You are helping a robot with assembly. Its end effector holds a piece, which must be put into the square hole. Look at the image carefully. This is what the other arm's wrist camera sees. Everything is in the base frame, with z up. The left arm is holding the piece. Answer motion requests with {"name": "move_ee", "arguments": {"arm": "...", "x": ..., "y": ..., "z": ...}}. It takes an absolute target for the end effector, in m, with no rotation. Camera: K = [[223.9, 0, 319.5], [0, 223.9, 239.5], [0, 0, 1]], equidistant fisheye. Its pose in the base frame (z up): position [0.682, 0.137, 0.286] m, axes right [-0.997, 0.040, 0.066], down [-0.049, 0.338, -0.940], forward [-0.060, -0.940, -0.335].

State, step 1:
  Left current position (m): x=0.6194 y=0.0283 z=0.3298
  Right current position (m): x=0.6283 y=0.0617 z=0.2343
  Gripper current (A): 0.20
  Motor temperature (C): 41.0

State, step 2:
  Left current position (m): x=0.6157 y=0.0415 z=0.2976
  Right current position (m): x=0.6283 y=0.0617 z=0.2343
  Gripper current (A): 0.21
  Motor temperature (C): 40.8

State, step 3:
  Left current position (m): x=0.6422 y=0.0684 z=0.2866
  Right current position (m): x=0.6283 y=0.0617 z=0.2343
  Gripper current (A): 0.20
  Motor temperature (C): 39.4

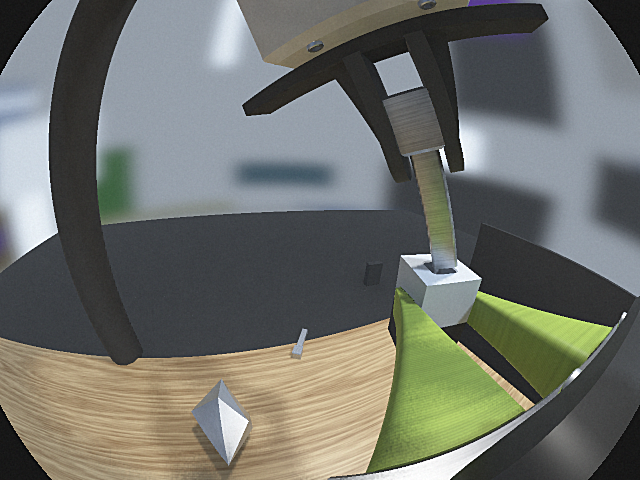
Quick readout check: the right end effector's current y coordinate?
0.0617 m
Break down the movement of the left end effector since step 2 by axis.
x=0.0265 y=0.0269 z=-0.0110
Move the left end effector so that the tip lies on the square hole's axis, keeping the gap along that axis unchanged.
{"name": "move_ee", "arguments": {"arm": "left", "x": 0.6440, "y": 0.0683, "z": 0.2865}}
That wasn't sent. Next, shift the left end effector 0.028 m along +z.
{"name": "move_ee", "arguments": {"arm": "left", "x": 0.6422, "y": 0.0684, "z": 0.3146}}
